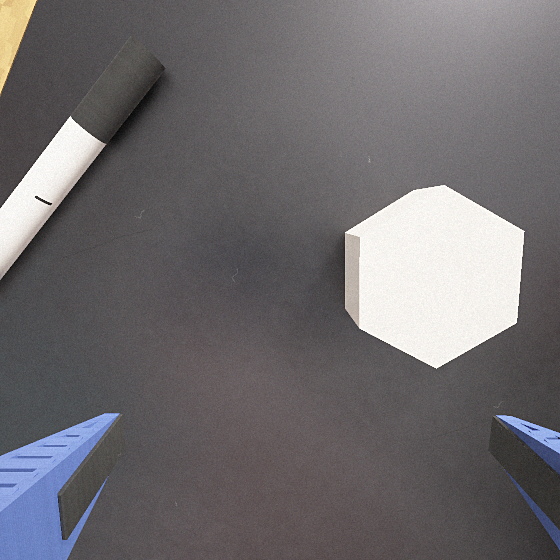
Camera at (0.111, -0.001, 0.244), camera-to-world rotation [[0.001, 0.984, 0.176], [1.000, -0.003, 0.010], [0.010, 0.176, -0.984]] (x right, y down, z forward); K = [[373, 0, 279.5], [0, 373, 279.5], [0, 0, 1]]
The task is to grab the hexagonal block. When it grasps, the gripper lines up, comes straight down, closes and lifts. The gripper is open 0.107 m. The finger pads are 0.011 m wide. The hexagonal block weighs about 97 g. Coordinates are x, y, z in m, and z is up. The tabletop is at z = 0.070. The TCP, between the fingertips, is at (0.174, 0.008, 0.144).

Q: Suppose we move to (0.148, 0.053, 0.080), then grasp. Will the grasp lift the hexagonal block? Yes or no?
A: Yes

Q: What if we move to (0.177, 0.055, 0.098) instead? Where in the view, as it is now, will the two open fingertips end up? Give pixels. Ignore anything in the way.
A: (283, 373) and (539, 374)

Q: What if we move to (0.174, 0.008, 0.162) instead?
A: (95, 472) and (529, 474)

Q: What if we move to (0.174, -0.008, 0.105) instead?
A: (122, 374) and (393, 376)
